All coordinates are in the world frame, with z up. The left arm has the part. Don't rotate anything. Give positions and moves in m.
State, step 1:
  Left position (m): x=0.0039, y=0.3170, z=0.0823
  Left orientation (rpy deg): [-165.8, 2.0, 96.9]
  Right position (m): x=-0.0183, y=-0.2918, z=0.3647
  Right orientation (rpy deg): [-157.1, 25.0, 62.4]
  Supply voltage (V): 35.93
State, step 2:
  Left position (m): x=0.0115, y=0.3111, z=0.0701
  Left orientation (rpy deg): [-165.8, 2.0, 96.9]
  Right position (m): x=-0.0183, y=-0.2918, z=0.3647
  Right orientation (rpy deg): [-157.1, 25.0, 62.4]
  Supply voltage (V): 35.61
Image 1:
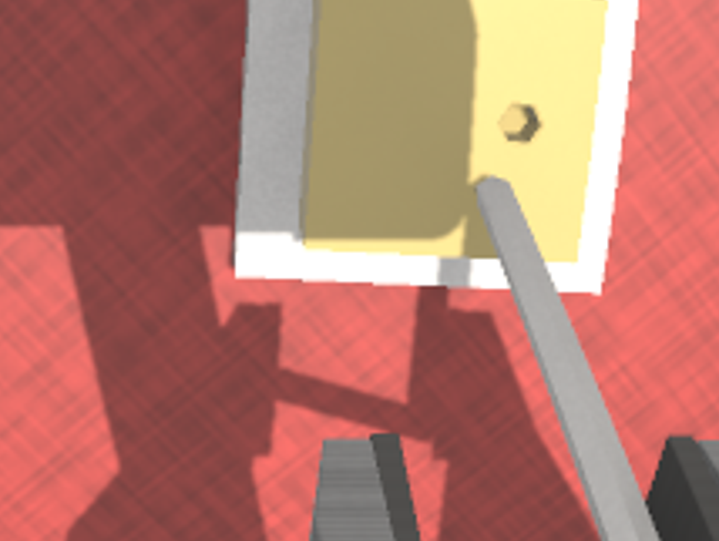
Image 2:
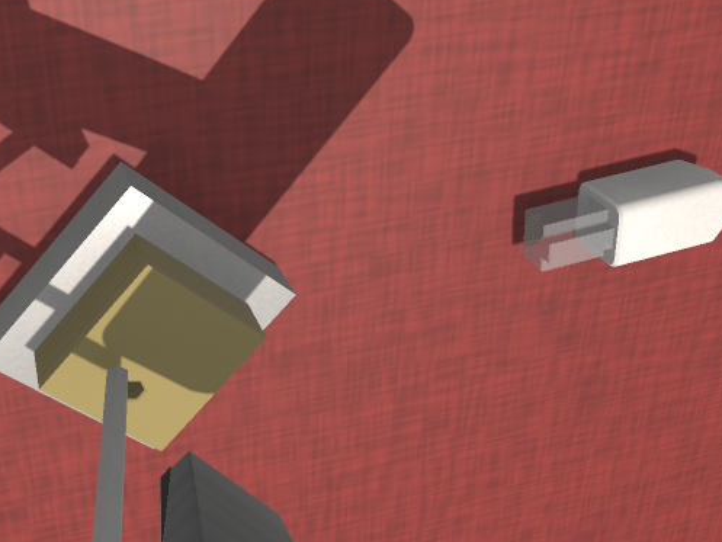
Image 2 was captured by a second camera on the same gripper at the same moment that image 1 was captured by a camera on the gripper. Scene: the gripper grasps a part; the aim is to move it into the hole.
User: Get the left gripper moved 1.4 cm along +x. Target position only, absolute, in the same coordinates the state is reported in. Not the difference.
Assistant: x=0.0255, y=0.3111, z=0.0701
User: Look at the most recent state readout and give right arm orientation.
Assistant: [-157.1, 25.0, 62.4]
